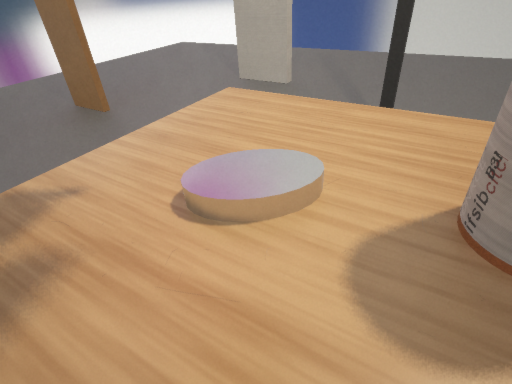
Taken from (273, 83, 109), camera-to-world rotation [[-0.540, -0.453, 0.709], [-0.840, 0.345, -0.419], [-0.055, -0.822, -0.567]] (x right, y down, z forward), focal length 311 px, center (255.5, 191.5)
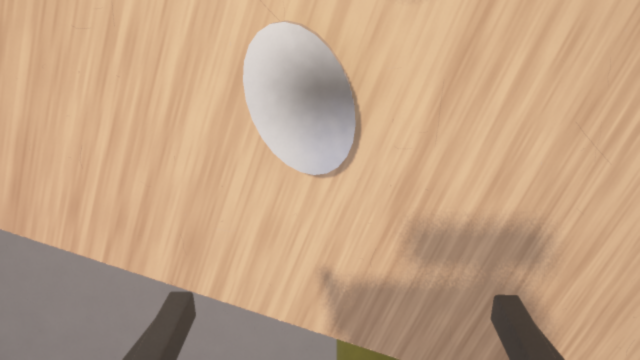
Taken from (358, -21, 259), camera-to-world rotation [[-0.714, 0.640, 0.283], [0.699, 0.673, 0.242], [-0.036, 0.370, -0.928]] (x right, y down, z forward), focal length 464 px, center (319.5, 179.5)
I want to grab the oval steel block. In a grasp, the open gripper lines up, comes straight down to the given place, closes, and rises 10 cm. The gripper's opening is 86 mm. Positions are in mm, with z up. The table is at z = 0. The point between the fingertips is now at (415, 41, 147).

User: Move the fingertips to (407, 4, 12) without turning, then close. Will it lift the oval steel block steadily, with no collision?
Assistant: Yes.

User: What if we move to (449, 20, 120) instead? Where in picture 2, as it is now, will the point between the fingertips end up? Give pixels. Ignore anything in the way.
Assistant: (232, 276)

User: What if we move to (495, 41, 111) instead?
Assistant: (199, 359)

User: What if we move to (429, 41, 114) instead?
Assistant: (313, 270)
